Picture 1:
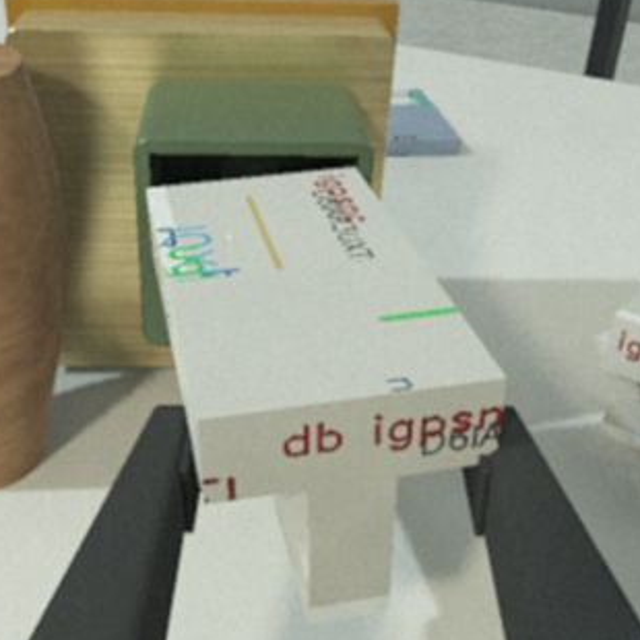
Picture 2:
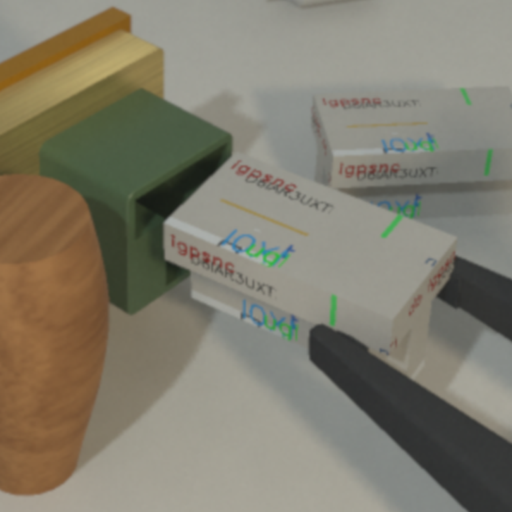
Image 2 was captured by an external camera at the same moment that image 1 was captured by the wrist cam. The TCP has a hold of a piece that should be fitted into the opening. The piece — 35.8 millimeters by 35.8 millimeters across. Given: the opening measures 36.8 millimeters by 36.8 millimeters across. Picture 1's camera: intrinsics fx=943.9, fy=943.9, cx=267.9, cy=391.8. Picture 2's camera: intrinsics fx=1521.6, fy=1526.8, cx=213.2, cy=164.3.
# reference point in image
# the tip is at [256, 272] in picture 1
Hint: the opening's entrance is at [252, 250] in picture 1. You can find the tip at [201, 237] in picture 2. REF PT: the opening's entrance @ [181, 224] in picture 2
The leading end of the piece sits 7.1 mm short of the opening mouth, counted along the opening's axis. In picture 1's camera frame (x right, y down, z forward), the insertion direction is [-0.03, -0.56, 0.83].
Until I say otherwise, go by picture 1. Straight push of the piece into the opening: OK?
Not yet. Tilt the piece's rear end 9° left, pivoting on its tip. Twist it 3° clockwise, as seen from its rear end. Move the piece 0.5 mm left and 0.9 mm to the near side. Then guide it straight in.
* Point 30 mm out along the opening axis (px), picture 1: [256, 333]
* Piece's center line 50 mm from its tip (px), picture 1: [321, 438]
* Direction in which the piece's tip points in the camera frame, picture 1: [-0.19, -0.56, 0.81]
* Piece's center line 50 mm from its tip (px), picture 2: [363, 305]
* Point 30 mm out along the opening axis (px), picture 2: [264, 272]
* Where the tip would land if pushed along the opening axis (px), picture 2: [182, 226]
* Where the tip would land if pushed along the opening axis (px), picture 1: [255, 255]
